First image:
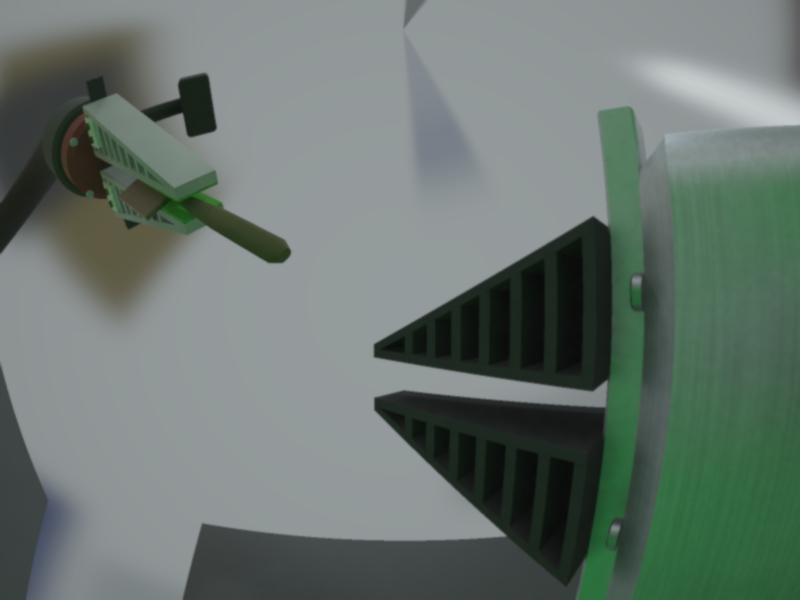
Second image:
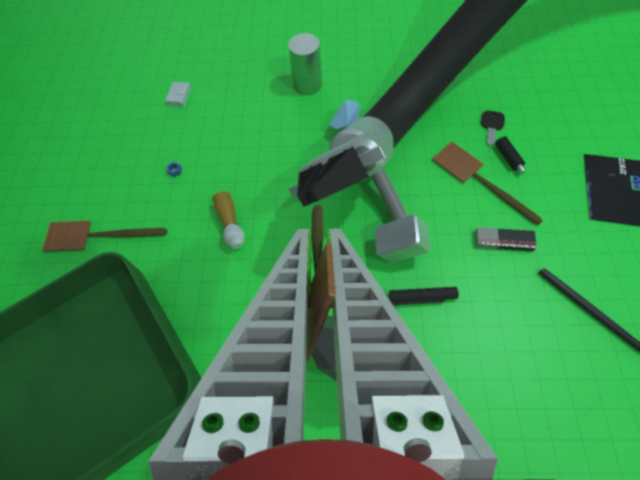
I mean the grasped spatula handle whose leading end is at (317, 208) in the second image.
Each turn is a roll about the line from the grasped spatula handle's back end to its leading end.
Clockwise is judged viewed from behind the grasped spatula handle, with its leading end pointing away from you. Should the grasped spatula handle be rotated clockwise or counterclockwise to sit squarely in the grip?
counterclockwise
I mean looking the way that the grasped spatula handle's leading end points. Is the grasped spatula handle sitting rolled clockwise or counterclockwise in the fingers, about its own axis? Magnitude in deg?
clockwise, 18.1 degrees
